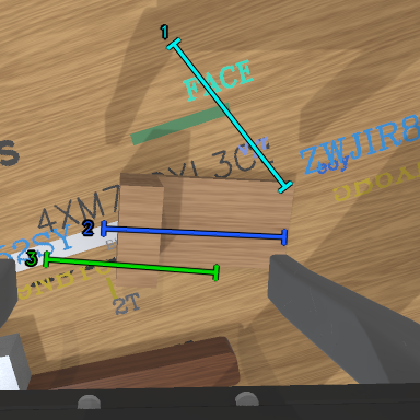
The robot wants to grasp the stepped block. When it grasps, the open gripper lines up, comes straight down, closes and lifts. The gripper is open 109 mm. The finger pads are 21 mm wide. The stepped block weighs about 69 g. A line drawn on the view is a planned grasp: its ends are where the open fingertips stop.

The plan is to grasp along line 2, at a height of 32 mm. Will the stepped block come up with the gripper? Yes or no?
Yes
